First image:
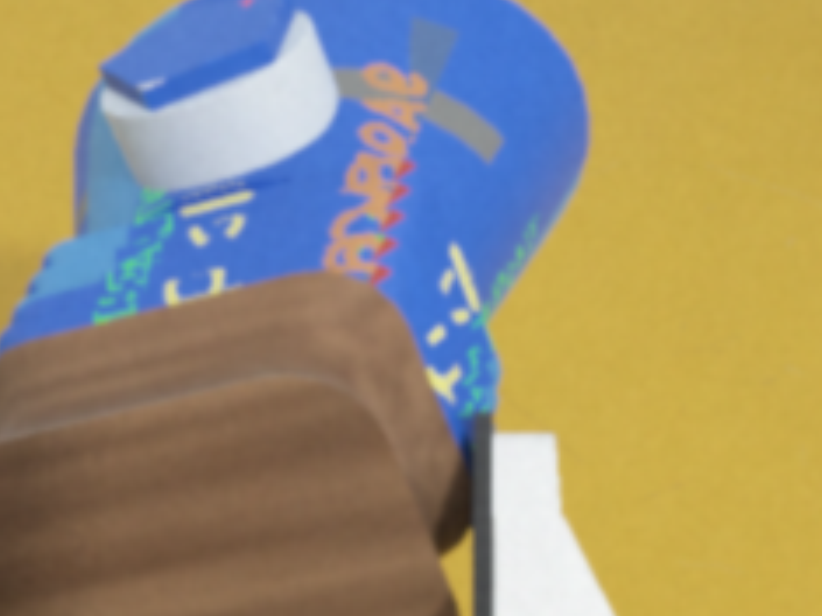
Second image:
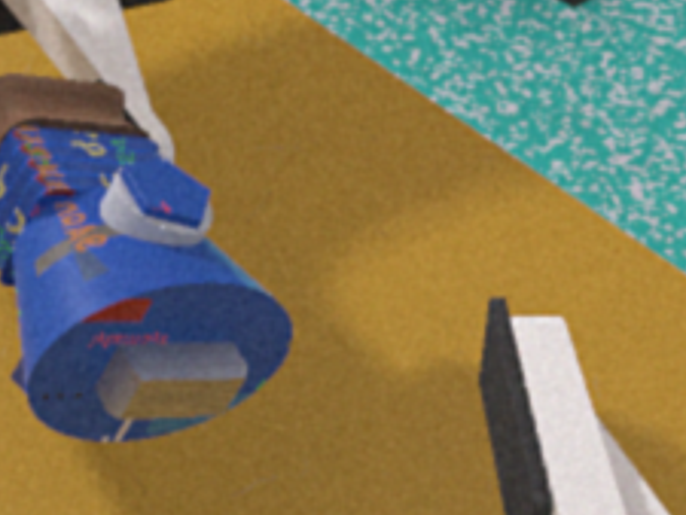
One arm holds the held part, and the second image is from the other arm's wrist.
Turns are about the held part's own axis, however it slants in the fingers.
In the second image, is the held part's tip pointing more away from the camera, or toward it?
toward
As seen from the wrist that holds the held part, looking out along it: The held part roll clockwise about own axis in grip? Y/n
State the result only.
no
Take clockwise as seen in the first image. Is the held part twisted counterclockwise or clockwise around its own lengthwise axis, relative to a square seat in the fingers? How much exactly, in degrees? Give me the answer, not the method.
19 degrees counterclockwise
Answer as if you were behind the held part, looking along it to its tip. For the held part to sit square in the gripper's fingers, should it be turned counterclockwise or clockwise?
clockwise
